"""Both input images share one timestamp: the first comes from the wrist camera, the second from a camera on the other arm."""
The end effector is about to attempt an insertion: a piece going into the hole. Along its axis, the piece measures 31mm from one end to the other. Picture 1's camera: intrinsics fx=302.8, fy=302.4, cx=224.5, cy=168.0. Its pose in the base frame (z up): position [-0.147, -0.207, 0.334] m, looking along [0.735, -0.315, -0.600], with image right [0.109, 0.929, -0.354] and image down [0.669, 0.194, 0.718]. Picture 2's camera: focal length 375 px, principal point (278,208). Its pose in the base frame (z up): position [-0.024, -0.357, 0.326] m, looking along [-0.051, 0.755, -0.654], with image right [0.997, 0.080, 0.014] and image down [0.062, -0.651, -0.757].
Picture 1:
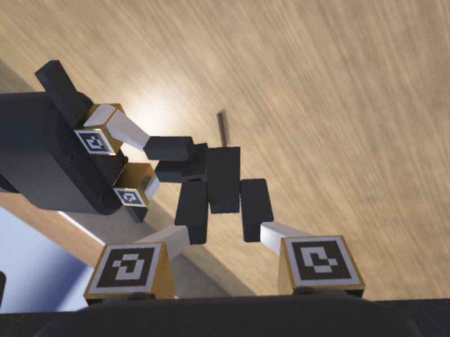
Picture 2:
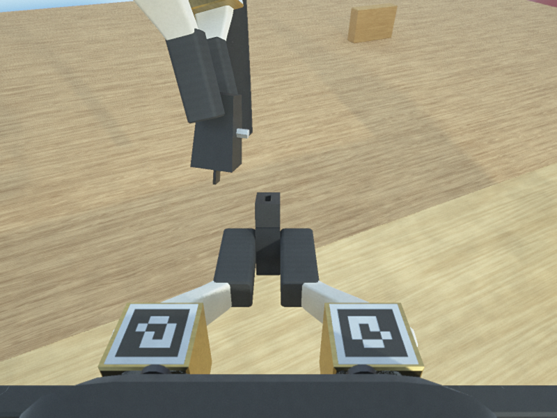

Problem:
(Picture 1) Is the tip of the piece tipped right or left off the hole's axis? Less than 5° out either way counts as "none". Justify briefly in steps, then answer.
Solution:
Tip at (223,147)
30 mm back along its center line: (224,204)
If it were straight, that would be at (224,199)
The difference has a component of 0.9 px right
At about 2.61 px/mm, that's 0.9 / 2.61 = 0.3 mm
Its tail end leans asin(0.3 / 30) = 1° that way, so its tip points left
Final answer: none
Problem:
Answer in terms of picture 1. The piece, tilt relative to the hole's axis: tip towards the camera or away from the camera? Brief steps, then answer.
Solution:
Tip at (223,147)
30 mm back along its center line: (224,204)
If it were straight, that would be at (224,199)
The difference has a component of 5.3 px away from the camera
At about 1.64 px/mm, that's 5.3 / 1.64 = 3.2 mm
Its tail end leans asin(3.2 / 30) = 6° that way, so its tip points towards the camera
Final answer: Towards
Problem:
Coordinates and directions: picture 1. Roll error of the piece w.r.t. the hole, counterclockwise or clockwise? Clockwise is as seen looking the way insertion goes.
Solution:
Clockwise
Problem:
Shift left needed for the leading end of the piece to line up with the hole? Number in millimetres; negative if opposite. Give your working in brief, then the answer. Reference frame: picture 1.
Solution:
Tip at (223,147), hole at (195,180)
Gap along the axis ≈ 0.2 mm
Pushed straight in, it lands at (223,147)
Its miss has a component of 27.0 px right
Scale that way ≈ 2.11 px/mm
Offset = 27.0 / 2.11 = 12.8 mm
Final answer: 12.8
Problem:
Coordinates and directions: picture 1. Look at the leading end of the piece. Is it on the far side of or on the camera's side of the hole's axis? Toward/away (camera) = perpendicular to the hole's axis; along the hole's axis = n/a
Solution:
Camera's side
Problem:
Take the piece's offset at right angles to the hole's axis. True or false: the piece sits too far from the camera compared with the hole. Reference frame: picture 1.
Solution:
False
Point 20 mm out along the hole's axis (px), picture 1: (192,212)
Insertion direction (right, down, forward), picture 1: [-0.02, -0.71, 0.71]
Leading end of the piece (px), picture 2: (216,182)
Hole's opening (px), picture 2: (268,197)
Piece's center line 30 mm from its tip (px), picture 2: (221,95)
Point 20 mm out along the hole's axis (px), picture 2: (267,132)
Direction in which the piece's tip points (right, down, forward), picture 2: [-0.11, 0.94, 0.33]
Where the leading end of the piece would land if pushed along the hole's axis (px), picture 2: (216,183)
